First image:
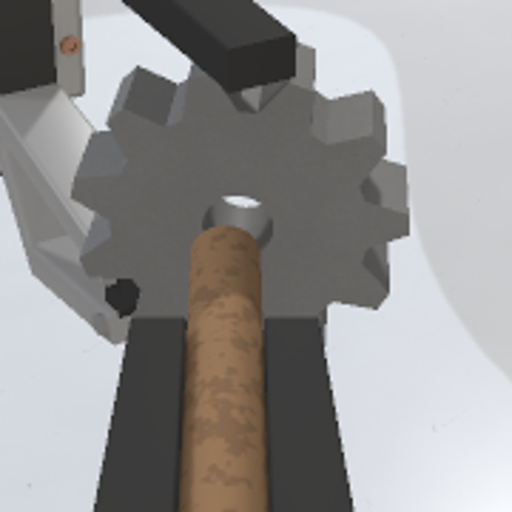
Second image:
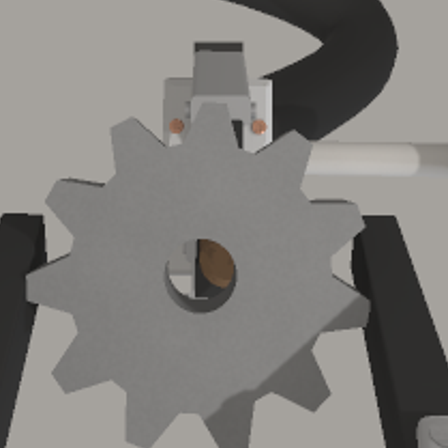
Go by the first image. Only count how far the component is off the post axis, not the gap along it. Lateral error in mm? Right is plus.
2 mm
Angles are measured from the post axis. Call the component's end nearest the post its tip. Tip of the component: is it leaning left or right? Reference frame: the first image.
Left.
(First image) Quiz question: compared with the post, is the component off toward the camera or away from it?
Away from it
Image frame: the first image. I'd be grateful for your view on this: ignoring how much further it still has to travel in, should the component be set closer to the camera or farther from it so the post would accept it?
closer
